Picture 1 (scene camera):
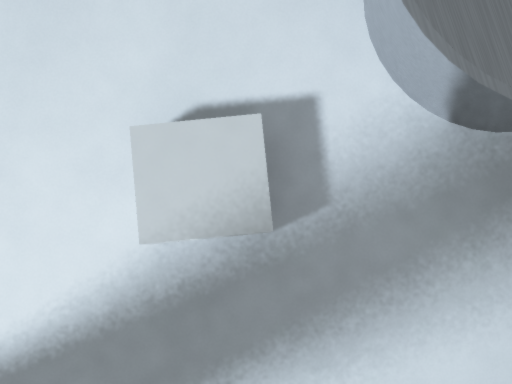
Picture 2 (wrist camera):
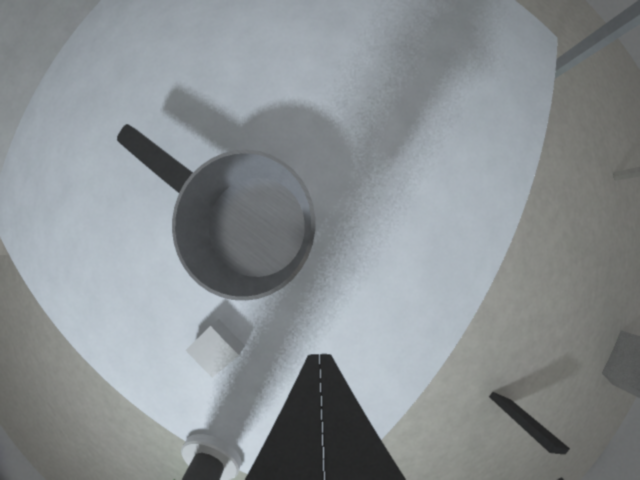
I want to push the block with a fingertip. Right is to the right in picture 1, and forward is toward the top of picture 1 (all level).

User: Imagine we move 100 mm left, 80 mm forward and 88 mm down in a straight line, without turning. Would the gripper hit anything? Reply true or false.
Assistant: false
